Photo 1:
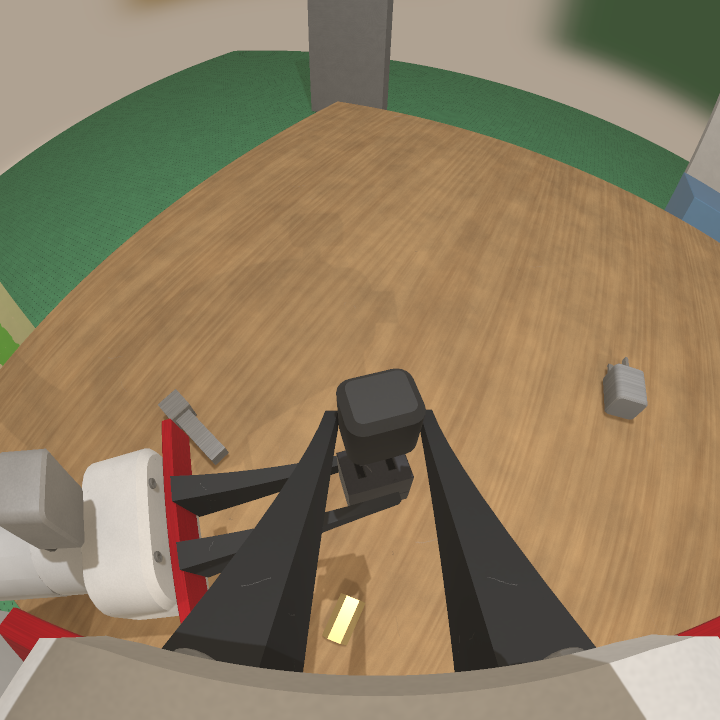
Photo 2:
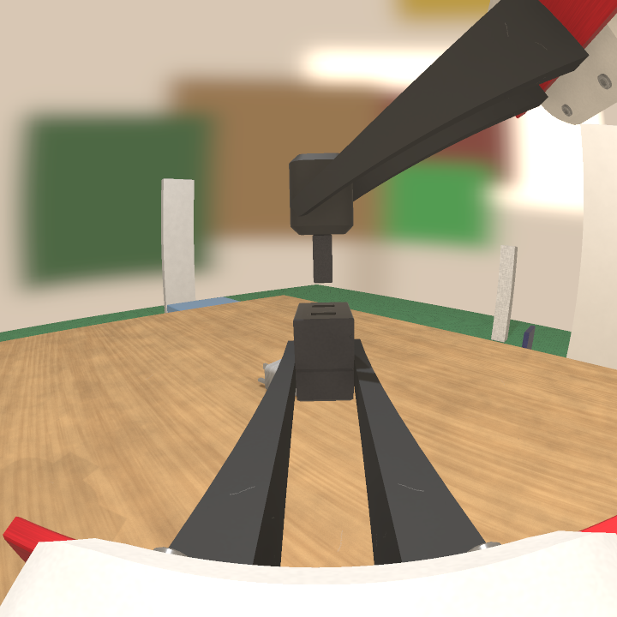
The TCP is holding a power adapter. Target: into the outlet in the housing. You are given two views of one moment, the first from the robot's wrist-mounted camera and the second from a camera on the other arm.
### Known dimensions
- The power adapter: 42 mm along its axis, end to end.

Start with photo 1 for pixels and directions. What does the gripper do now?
It's lined up and straight, so push it straight in.
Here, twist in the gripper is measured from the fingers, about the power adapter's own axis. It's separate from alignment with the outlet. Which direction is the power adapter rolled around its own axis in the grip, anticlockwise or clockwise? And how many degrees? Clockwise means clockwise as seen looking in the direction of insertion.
17 deg anticlockwise
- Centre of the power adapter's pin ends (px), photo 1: (375, 454)
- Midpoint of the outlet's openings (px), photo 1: (374, 464)
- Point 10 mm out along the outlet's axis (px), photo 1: (375, 454)
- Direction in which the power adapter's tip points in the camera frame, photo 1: [-0.02, 0.59, 0.81]
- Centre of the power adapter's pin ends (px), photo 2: (323, 280)
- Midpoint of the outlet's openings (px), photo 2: (323, 309)
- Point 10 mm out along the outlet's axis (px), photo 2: (322, 281)
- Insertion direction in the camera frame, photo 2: [0.03, 0.97, 0.23]
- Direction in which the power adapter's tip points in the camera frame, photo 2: [0.02, 0.97, 0.22]
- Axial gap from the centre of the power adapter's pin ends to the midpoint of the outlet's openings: 10 mm
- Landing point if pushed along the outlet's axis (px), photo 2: (323, 309)
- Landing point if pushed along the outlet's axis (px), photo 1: (374, 465)
